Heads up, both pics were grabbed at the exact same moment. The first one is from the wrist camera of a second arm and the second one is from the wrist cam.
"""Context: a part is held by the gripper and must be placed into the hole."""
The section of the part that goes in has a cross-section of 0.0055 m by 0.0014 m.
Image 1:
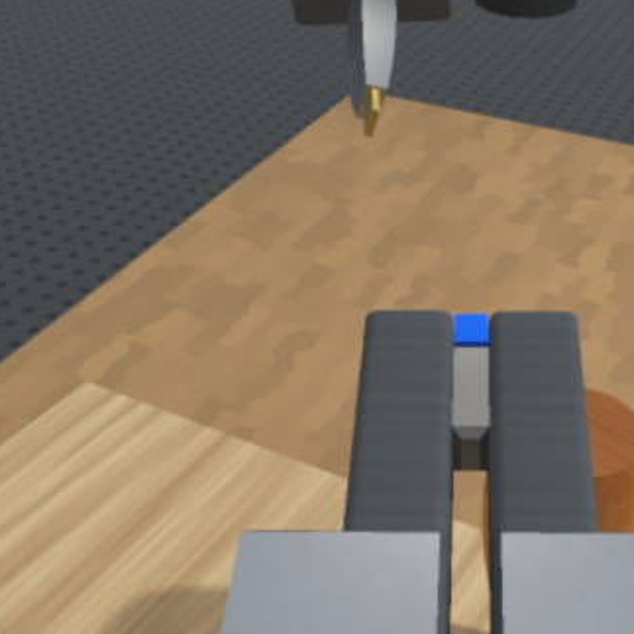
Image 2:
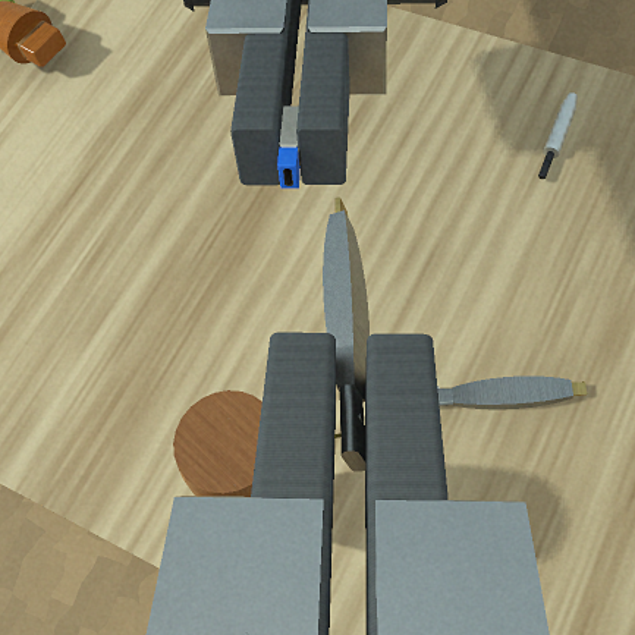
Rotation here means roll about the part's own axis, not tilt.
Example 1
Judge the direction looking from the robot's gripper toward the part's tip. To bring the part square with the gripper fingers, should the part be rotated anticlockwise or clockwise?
clockwise
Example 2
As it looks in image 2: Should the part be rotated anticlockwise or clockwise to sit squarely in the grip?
clockwise
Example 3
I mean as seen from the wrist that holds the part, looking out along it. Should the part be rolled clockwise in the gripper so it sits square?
yes
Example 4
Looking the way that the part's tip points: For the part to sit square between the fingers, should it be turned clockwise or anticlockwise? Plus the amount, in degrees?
20 degrees clockwise
